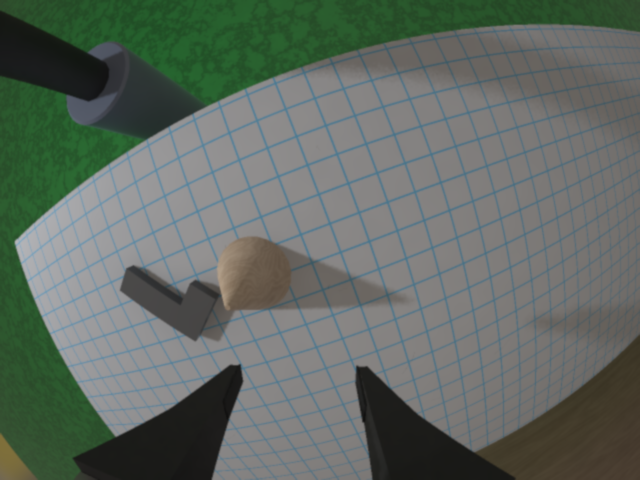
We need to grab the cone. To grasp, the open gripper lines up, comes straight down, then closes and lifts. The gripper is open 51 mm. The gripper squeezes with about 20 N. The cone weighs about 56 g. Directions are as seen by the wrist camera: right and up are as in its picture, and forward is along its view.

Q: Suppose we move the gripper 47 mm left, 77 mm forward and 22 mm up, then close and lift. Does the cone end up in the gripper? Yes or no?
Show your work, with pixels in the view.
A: Open fingertips: (205, 293) and (274, 295)
Their height above the table: 51 mm
Way in: clear.
The fingers overlap it by 25 mm from their tips.
Width at the pads: 23 mm
Once gripped, the pads press on it about 20° from head-on.
Weight: about 56 g
Center of mass: (247, 281), 0 mm horizontally from the middle of where it's gripped
The pads can hold that.
Answer: Yes

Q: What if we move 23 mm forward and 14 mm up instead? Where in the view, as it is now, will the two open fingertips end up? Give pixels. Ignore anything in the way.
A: (251, 329) and (351, 330)

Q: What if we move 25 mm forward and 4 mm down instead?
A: (254, 359) and (350, 360)

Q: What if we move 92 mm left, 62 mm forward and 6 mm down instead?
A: (146, 330) and (208, 337)

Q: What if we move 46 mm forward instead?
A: (261, 340) and (346, 340)

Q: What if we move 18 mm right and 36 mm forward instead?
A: (288, 347) and (379, 345)

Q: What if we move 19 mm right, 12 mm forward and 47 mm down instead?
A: (289, 439) and (383, 436)

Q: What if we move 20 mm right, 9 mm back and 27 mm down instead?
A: (285, 433) and (398, 429)
